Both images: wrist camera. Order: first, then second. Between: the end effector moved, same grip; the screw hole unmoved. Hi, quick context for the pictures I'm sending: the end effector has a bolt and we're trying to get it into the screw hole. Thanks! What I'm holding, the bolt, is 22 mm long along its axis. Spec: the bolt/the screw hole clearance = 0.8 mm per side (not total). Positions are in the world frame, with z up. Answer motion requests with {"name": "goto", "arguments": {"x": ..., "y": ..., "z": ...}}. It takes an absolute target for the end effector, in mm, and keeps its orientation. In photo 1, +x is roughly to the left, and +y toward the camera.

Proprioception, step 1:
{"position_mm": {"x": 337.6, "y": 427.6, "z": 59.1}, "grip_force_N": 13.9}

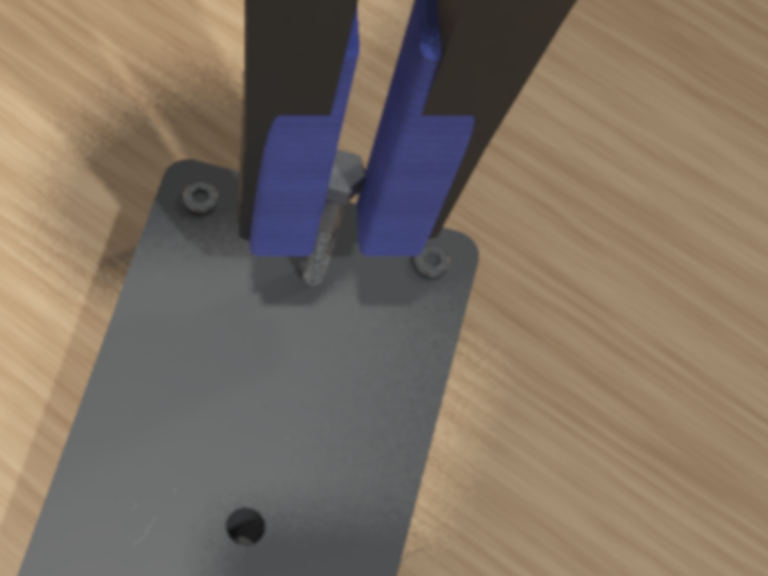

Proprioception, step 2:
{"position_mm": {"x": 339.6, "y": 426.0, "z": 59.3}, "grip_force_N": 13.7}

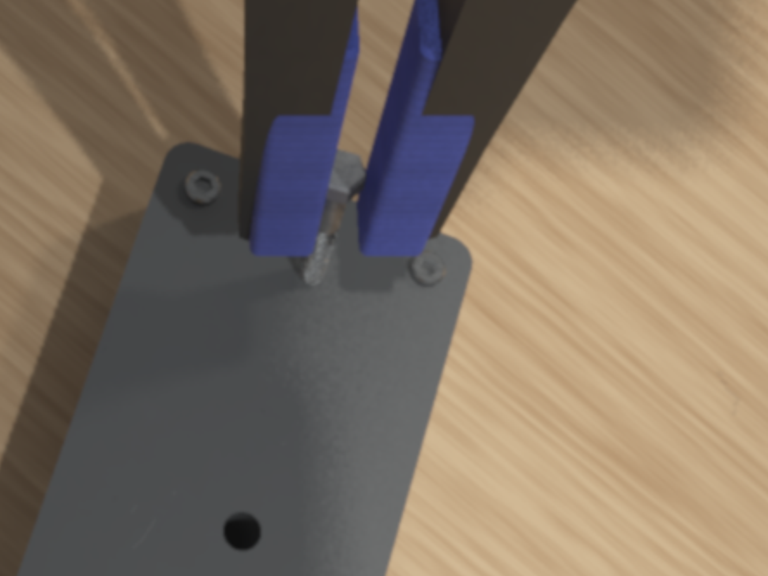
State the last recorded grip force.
13.7 N
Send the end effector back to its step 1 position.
{"name": "goto", "arguments": {"x": 337.6, "y": 427.6, "z": 59.1}}
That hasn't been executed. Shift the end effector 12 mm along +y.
{"name": "goto", "arguments": {"x": 339.6, "y": 438.0, "z": 59.3}}
